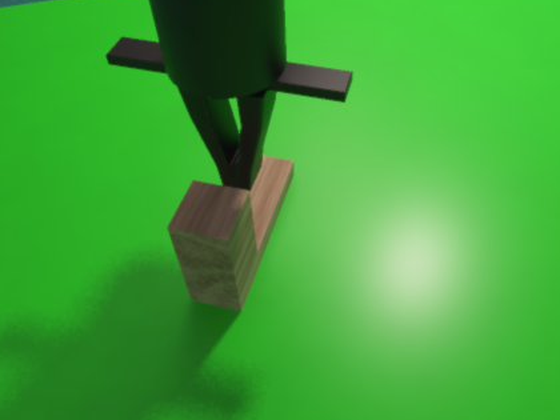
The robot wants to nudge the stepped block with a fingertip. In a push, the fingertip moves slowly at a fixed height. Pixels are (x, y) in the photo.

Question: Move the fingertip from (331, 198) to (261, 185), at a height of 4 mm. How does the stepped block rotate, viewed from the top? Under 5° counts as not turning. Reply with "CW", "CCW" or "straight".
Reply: CCW
